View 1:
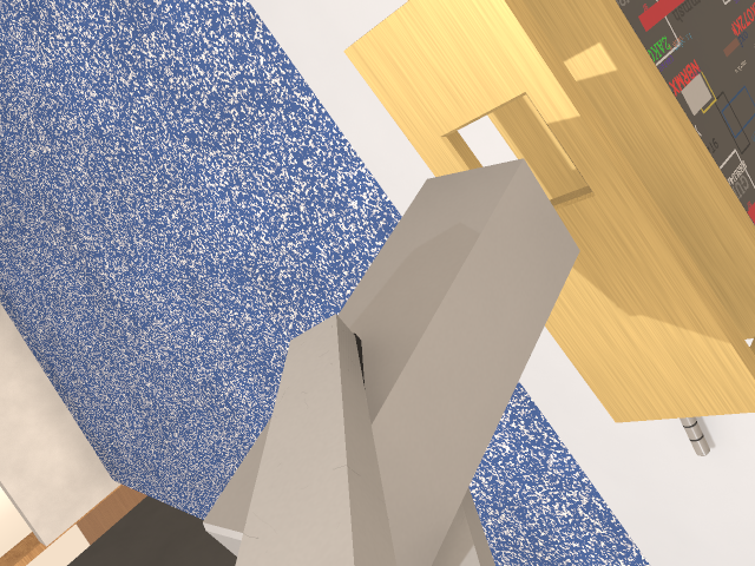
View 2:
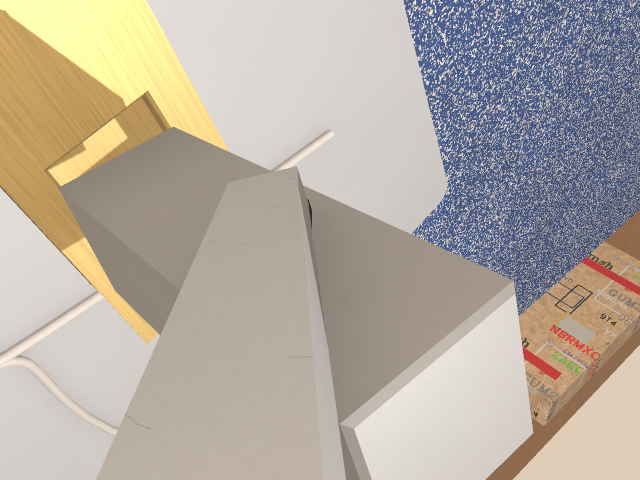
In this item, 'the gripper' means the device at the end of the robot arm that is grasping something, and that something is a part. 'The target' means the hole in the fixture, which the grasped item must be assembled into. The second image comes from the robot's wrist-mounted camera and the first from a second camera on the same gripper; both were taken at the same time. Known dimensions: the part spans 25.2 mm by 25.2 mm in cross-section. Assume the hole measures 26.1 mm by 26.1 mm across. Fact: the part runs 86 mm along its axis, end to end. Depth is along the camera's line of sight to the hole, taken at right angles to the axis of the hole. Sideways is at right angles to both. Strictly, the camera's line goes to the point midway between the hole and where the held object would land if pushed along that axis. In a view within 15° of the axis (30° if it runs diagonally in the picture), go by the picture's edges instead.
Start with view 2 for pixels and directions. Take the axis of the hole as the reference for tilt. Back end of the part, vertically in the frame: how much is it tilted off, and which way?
2°, up
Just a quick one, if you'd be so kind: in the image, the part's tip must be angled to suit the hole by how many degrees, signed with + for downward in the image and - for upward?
-2°
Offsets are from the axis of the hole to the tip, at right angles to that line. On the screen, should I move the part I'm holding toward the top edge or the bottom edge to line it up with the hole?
top
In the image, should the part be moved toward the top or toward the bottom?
Top
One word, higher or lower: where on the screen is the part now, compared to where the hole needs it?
lower
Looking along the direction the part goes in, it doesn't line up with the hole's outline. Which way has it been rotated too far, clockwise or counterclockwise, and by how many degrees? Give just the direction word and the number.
clockwise 11
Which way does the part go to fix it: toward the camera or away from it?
Away from the camera, 4.1 mm.
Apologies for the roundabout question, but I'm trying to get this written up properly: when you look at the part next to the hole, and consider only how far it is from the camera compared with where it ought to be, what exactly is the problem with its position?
It's too close to the camera
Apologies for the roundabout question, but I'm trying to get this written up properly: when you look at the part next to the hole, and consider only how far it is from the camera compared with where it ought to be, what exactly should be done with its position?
Move it farther from the camera
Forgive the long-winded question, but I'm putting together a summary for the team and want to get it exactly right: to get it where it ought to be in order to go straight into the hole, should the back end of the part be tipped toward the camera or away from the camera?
Away
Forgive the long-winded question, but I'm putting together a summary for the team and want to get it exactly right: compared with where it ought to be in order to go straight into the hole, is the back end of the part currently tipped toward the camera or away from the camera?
Toward
